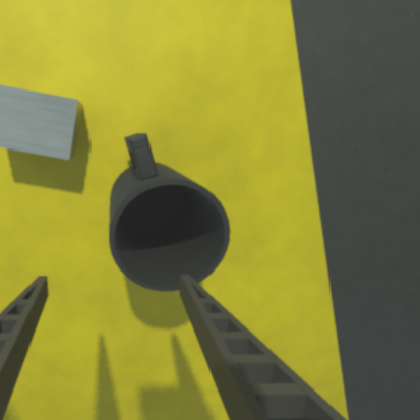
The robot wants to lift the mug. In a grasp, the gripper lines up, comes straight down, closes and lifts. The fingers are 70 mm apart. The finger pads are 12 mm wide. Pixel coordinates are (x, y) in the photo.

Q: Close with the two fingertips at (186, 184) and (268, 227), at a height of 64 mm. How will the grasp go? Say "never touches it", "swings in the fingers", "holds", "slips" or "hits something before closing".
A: hits something before closing
